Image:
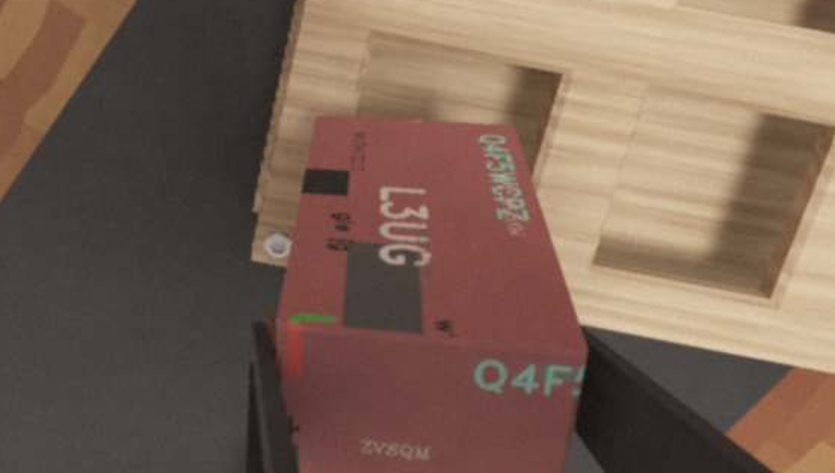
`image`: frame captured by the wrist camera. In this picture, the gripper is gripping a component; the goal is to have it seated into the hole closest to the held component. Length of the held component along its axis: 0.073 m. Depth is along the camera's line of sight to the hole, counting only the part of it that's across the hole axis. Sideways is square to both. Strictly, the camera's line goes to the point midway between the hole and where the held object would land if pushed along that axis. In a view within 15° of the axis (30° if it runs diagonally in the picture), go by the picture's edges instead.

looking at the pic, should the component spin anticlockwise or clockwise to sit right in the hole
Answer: clockwise

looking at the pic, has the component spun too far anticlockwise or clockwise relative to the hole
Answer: anticlockwise

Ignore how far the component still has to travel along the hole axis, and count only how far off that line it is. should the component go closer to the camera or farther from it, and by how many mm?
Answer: closer to the camera, 3 mm

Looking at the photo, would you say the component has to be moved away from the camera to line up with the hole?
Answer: No

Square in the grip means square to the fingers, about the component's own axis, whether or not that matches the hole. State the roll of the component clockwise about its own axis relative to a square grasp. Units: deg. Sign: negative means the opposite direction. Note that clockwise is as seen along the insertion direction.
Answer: -1

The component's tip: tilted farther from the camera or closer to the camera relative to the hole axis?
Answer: Closer

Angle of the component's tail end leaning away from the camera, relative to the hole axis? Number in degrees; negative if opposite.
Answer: 4

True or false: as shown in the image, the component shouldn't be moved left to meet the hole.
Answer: True

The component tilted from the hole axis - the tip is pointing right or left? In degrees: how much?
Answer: Right, 11°

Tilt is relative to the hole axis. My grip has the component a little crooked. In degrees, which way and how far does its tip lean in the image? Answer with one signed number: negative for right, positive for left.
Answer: -11°

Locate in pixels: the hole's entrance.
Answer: (445, 148)

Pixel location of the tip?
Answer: (406, 203)

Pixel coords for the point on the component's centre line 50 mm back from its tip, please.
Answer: (412, 348)

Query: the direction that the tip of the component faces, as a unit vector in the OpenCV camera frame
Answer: [0.17, -0.40, 0.90]

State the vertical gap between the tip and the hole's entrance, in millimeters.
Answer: 12 mm

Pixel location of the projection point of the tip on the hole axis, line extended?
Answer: (456, 164)

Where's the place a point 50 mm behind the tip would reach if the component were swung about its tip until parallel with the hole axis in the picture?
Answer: (454, 310)

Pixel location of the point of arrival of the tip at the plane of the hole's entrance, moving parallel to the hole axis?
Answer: (398, 185)
